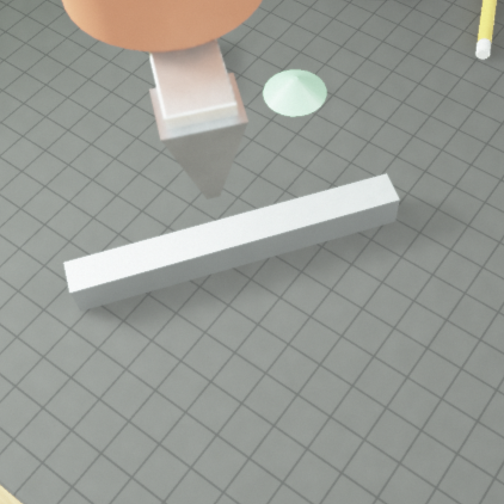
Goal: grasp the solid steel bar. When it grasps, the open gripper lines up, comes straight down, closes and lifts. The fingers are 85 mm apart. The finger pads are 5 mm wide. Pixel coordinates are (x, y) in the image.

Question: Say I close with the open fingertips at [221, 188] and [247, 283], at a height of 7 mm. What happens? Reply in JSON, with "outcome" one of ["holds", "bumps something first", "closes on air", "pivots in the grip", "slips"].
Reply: {"outcome": "holds"}
